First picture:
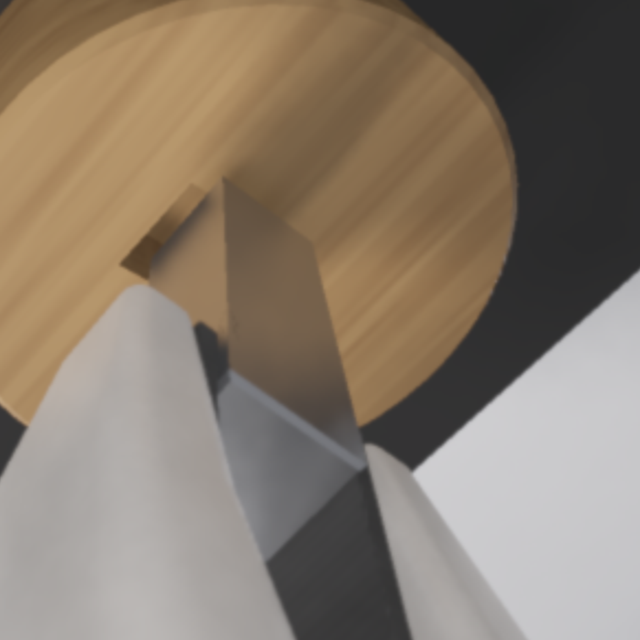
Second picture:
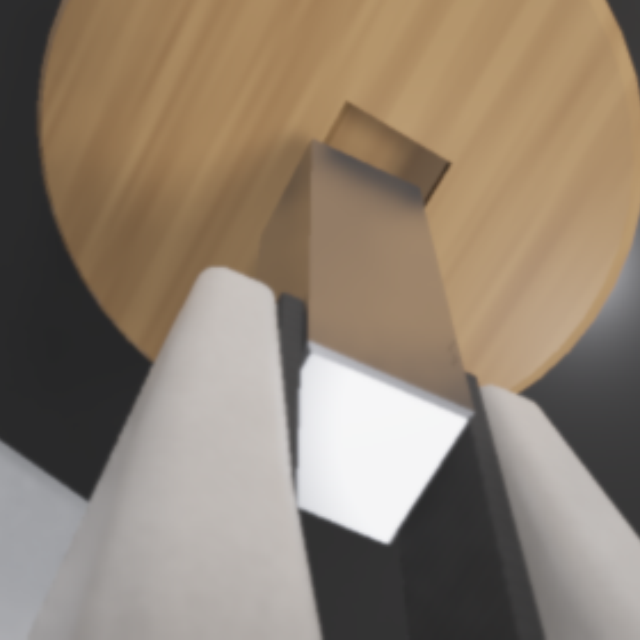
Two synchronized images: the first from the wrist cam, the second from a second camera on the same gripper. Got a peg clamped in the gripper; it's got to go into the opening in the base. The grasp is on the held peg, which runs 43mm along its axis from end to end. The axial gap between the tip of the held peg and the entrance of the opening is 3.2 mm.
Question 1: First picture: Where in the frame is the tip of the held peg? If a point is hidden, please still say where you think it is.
(231, 248)

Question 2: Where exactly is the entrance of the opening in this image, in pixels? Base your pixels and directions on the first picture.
(198, 250)

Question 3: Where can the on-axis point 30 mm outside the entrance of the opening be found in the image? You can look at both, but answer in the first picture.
(252, 426)

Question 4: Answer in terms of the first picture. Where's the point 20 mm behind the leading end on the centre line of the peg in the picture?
(235, 332)

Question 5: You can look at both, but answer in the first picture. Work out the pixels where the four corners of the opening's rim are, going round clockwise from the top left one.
(191, 182), (276, 236), (204, 312), (118, 264)

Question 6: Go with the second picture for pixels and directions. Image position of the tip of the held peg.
(339, 209)

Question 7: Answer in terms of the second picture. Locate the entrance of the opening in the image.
(369, 181)

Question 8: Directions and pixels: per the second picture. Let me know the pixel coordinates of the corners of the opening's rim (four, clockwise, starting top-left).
(346, 100), (452, 163), (392, 261), (290, 198)

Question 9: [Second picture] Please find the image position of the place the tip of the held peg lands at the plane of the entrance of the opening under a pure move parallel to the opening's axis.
(344, 201)

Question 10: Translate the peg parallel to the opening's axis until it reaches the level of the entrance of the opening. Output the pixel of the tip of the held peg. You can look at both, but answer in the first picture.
(225, 233)

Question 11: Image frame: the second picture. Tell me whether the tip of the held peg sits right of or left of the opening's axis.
Left

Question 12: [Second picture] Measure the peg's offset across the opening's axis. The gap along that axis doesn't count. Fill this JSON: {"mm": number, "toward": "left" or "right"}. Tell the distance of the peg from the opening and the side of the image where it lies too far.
{"mm": 3, "toward": "left"}

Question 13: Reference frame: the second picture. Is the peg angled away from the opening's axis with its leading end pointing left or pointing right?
Left

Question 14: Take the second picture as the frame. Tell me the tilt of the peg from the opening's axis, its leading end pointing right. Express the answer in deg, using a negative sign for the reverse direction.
-13

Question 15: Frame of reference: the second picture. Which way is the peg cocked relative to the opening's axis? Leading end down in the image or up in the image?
Up

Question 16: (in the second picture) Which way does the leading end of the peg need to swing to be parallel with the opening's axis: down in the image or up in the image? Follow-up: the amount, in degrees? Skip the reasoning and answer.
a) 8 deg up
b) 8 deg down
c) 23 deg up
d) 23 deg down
b

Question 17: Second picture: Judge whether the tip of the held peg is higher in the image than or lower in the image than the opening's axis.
Lower

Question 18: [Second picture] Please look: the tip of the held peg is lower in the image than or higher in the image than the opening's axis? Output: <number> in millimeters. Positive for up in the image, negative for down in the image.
-3

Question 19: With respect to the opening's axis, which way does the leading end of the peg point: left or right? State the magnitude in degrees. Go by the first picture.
8 deg right
